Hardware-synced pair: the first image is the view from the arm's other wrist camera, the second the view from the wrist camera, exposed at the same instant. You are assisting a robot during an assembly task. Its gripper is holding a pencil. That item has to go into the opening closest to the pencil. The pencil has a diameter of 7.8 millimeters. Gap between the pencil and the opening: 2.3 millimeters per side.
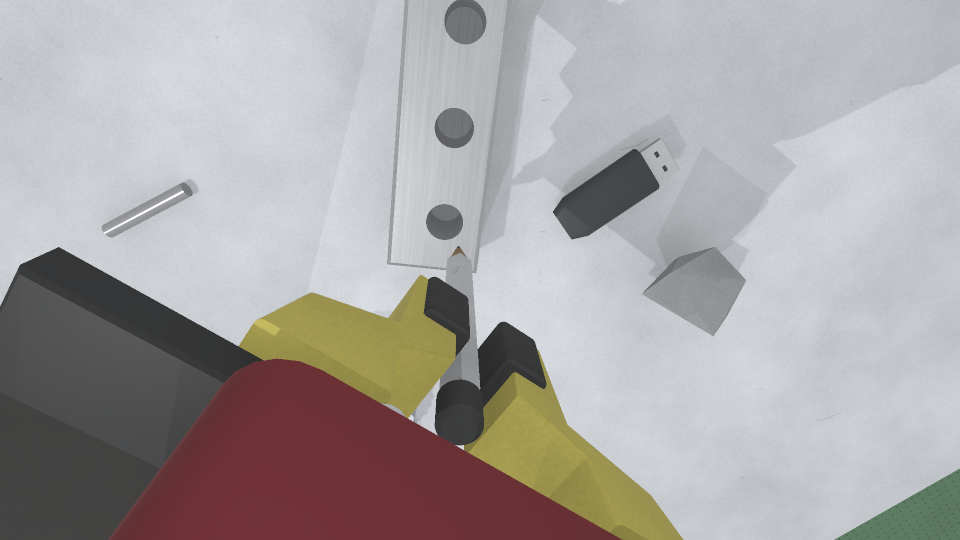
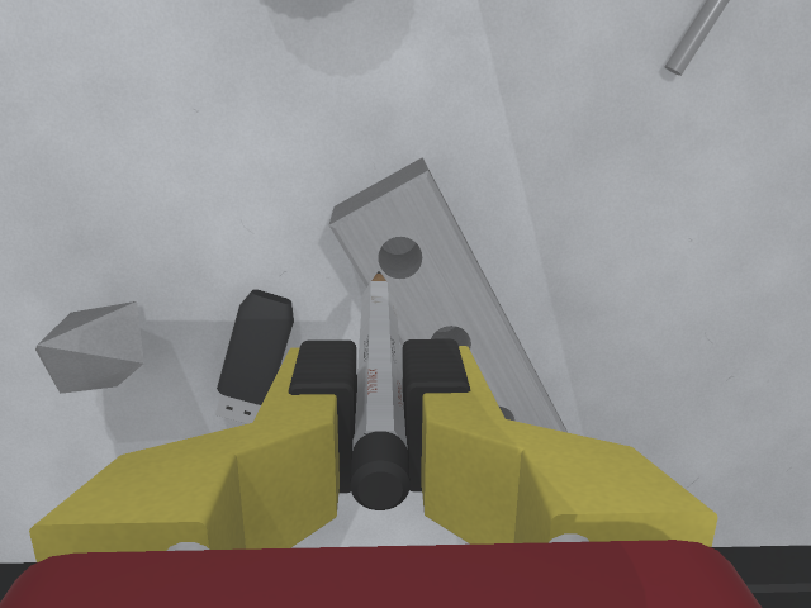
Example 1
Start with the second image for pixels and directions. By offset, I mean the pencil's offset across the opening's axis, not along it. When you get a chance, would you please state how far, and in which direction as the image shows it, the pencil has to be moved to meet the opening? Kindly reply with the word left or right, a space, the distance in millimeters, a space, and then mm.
right 6.0 mm
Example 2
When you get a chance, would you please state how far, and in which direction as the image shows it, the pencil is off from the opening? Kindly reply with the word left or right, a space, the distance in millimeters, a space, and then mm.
left 6.0 mm
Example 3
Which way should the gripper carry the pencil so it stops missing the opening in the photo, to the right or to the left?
It should carry it to the right.
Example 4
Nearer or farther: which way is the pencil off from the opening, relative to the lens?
Nearer
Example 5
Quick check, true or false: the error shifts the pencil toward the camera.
True
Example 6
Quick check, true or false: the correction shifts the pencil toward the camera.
False
